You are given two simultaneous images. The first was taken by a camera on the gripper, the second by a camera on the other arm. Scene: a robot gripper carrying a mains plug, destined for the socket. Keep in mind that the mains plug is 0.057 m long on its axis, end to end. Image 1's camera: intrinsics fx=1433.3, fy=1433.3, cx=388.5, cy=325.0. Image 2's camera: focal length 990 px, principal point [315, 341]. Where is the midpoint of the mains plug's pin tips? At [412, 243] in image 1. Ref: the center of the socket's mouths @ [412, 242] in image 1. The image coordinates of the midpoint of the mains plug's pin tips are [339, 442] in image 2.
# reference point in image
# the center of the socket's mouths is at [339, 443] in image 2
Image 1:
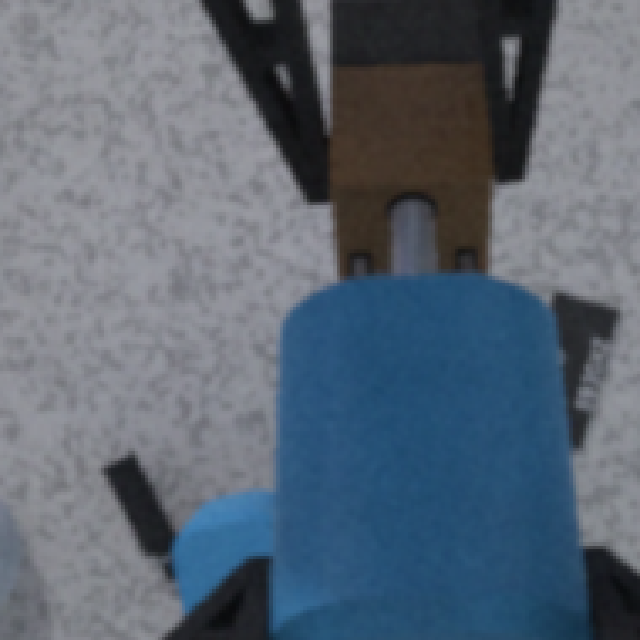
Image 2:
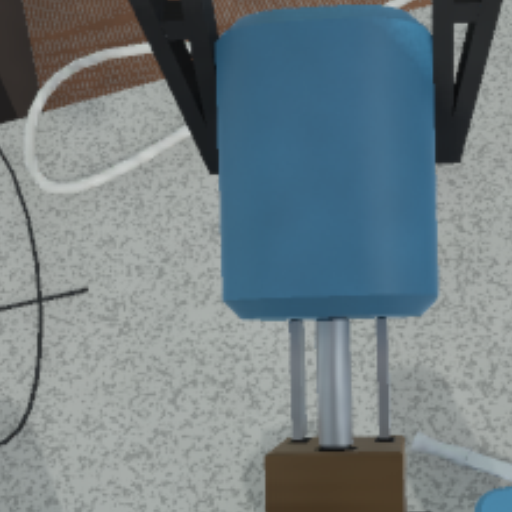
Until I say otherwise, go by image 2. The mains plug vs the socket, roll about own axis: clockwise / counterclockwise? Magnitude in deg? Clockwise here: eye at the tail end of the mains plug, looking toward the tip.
0 deg

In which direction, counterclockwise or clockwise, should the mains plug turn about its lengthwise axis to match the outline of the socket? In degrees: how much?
0 deg

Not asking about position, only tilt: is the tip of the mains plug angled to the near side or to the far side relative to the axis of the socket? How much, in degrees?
0 deg
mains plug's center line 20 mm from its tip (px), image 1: [418, 384]
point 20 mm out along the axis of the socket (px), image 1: [418, 382]
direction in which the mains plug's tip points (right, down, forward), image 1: [-0.02, -0.80, 0.60]
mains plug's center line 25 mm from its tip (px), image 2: [334, 268]
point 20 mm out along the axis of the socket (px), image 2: [335, 304]
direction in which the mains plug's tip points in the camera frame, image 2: [0.03, 1.00, 0.01]
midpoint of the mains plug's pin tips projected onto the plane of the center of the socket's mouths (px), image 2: [339, 443]
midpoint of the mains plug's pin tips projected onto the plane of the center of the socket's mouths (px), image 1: [412, 242]
